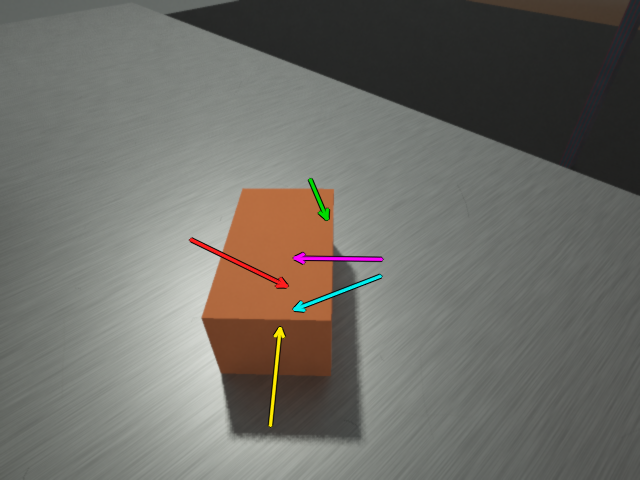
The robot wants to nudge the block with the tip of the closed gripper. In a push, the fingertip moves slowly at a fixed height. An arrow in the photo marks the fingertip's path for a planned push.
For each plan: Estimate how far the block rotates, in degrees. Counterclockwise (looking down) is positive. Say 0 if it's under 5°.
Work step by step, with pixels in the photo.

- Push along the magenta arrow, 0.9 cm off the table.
Center of mass: (282, 272)
Path: (381, 259) to (295, 258)
Looking along the push, its line passes 2.1 cm right of the center of mass.
Pushing on the right turns it counterclockwise.
Answer: 25
